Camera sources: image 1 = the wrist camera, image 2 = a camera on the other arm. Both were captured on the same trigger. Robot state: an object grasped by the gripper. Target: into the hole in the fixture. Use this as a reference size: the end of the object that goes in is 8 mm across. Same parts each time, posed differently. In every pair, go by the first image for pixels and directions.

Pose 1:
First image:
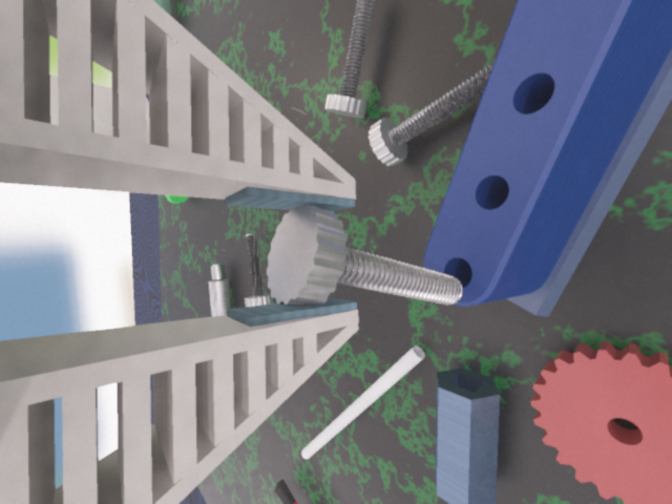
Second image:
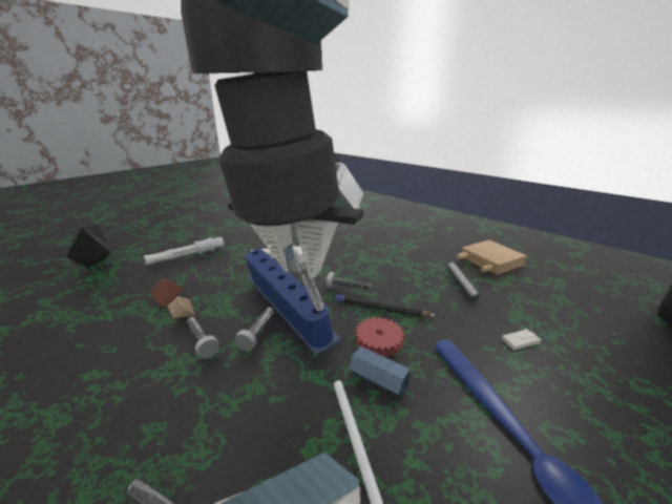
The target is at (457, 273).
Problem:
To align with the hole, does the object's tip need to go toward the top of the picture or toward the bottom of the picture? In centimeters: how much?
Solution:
up, 0.47 cm
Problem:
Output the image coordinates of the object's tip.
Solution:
(450, 290)
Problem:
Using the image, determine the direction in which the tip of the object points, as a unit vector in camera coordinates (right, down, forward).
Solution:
[0.80, 0.21, 0.56]

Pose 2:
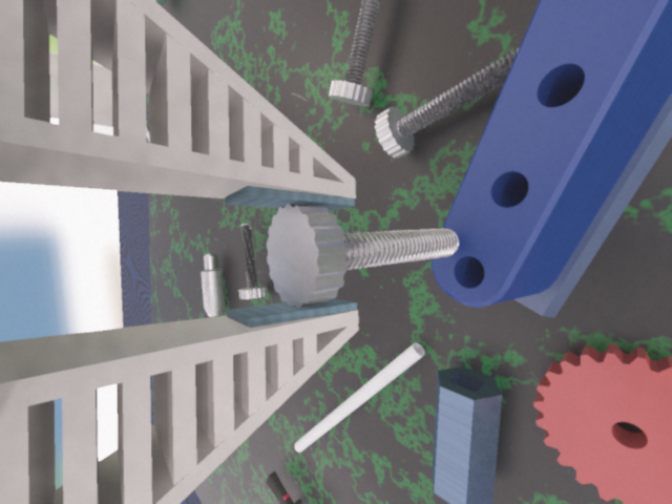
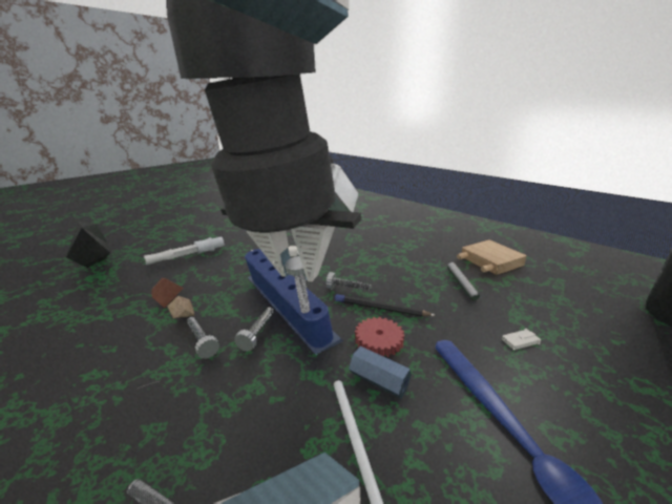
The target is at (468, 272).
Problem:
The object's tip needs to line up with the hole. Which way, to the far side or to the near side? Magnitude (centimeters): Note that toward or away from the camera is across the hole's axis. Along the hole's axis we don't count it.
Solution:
near side, 0.47 cm
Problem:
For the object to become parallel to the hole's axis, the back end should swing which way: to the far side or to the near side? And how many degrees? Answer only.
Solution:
0°
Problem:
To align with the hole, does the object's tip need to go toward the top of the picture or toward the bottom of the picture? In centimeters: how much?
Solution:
down, 0.85 cm
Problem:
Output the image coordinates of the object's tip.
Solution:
(446, 242)
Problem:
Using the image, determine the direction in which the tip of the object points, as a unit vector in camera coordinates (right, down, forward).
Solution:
[0.79, -0.07, 0.61]

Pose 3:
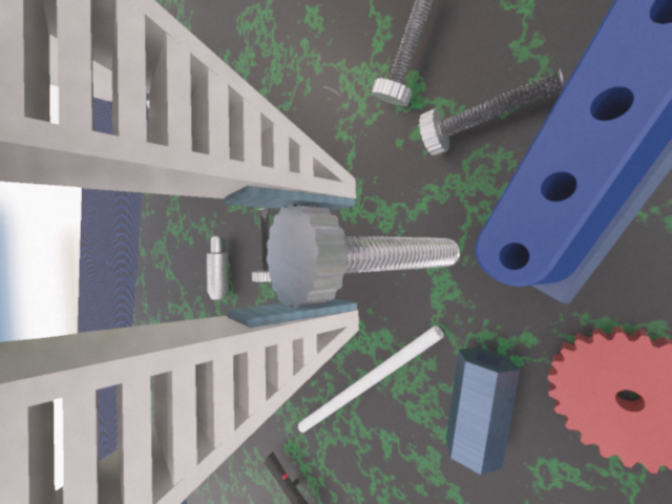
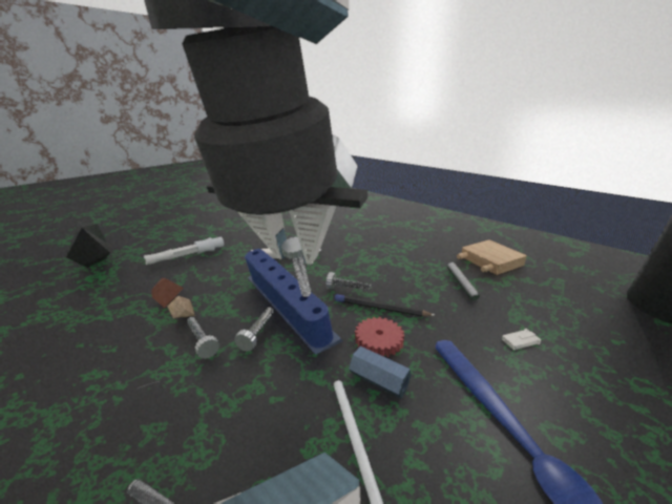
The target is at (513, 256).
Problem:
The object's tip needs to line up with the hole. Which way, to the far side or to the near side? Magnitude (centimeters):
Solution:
near side, 0.88 cm
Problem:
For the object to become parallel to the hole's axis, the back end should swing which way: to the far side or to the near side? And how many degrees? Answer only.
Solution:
near side, 5°
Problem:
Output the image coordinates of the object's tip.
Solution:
(447, 252)
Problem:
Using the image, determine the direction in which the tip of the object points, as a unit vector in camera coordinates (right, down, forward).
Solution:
[0.79, -0.01, 0.61]

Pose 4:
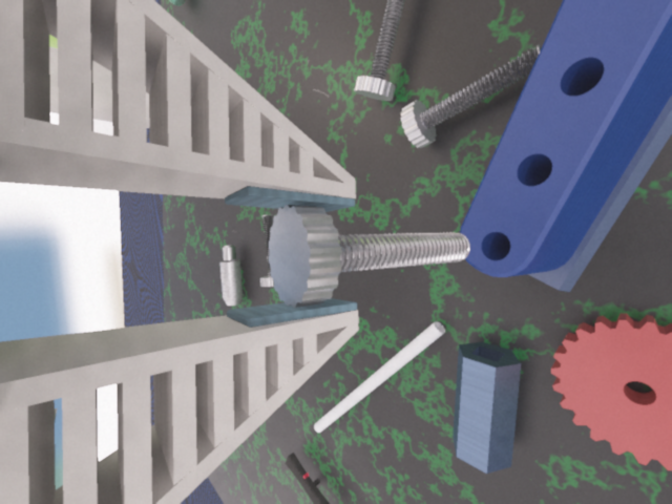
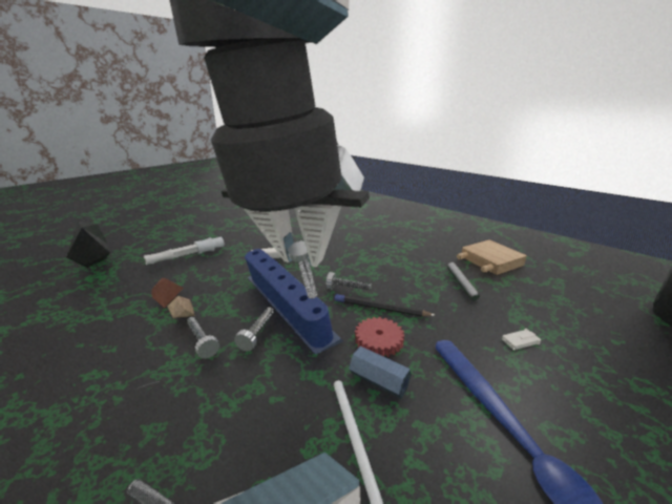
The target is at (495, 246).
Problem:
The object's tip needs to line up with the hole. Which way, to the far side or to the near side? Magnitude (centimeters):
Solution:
near side, 0.15 cm
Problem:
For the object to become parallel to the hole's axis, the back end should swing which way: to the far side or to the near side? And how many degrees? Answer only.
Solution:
near side, 5°
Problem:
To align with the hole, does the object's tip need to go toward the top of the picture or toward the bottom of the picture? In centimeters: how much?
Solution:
up, 0.02 cm
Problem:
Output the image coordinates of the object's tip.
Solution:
(457, 247)
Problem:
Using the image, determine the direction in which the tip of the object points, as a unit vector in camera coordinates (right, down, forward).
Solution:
[0.84, -0.04, 0.54]

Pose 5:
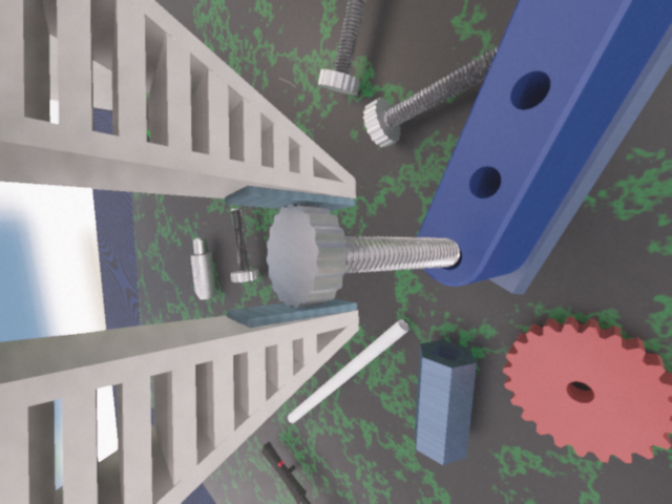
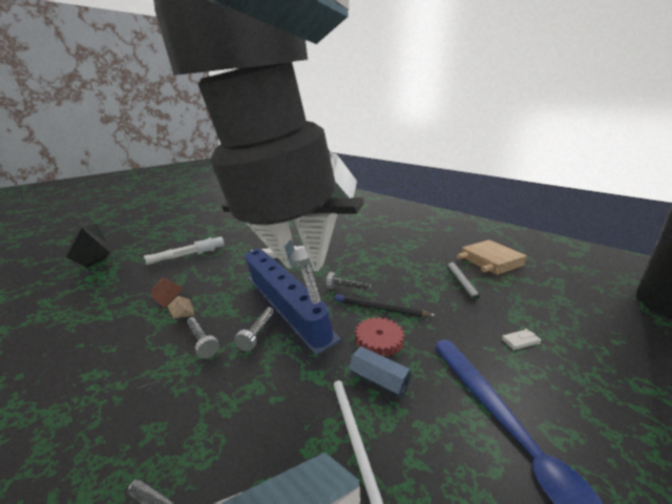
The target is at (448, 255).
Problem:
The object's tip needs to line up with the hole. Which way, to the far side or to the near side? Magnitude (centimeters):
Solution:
far side, 0.42 cm
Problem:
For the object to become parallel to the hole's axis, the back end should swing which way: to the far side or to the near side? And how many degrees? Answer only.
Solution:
near side, 2°
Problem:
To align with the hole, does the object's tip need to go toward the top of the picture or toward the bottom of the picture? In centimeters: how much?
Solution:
down, 0.10 cm
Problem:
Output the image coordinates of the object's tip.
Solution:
(447, 252)
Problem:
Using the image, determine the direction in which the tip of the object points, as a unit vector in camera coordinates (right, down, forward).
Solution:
[0.79, -0.01, 0.61]

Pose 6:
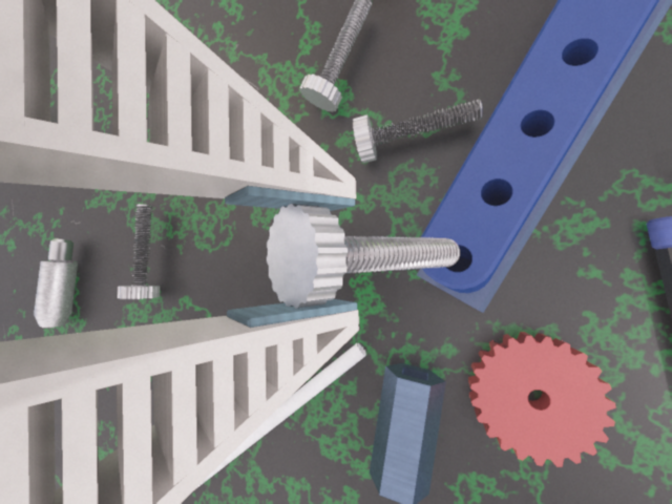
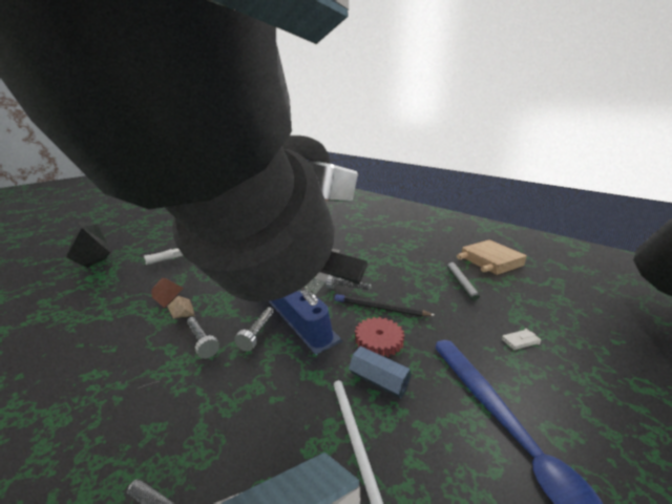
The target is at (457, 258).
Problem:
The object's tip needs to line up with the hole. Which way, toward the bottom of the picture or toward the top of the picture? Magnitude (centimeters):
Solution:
down, 0.01 cm
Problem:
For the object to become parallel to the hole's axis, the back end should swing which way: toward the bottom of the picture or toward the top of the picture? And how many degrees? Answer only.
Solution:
up, 7°
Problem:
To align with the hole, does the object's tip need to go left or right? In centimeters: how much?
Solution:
right, 0.18 cm
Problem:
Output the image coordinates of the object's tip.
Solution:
(447, 252)
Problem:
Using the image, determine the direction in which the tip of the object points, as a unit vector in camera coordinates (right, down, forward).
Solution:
[0.79, -0.01, 0.61]
